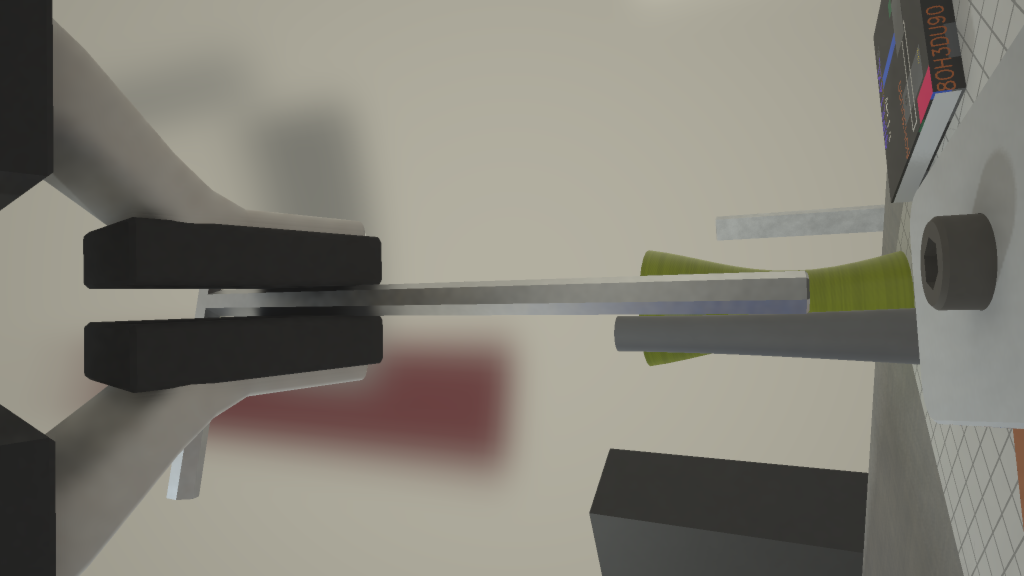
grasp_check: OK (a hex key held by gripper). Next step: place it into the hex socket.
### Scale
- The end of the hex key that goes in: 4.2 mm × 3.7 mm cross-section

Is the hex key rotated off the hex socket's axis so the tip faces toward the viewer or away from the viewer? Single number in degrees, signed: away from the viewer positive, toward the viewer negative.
0
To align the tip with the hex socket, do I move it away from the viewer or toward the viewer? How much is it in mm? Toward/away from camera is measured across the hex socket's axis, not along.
0.5 mm away
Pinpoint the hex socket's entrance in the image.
(930, 263)
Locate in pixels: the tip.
(808, 291)
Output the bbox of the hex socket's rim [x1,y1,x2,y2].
[924, 237, 937, 289]
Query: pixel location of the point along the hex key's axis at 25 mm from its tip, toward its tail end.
(562, 296)
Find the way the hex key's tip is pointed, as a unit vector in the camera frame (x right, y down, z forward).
[0.91, -0.02, -0.41]
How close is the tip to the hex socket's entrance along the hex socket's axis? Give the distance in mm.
9.8 mm
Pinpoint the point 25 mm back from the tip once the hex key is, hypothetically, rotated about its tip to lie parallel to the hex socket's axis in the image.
(562, 296)
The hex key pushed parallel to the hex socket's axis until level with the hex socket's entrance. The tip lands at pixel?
(933, 289)
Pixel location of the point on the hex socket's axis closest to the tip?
(807, 267)
